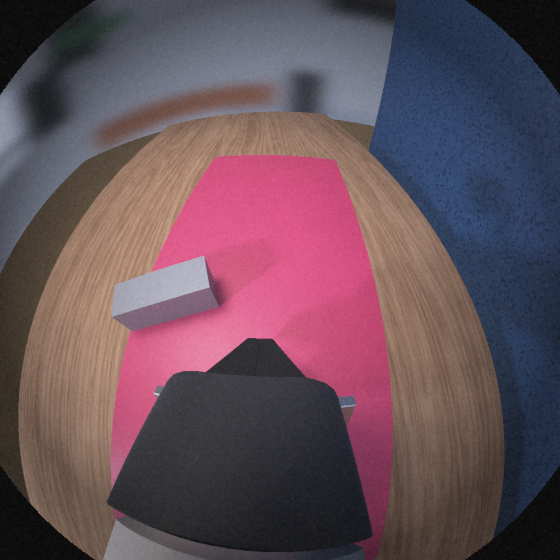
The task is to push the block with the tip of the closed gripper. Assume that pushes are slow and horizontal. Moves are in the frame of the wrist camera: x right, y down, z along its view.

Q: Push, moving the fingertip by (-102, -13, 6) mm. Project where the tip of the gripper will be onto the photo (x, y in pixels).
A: (134, 315)

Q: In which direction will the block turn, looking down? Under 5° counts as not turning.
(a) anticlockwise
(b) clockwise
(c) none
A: b

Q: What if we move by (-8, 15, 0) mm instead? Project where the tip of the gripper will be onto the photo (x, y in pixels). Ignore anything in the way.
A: (248, 365)
